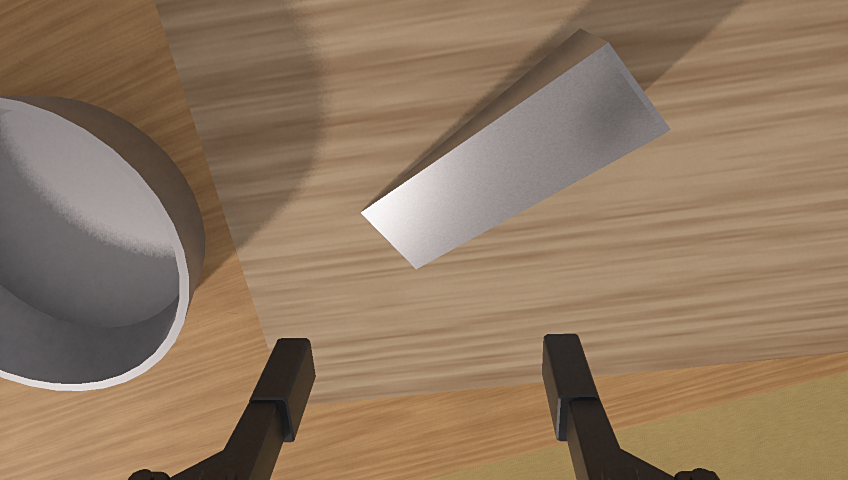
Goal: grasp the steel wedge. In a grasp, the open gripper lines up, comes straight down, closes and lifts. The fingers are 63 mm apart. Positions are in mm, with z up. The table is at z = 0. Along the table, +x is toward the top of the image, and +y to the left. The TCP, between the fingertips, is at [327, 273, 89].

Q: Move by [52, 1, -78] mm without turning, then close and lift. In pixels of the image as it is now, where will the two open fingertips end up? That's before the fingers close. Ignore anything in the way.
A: [344, 108] and [520, 101]

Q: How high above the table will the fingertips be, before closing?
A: 11 mm

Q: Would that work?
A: No
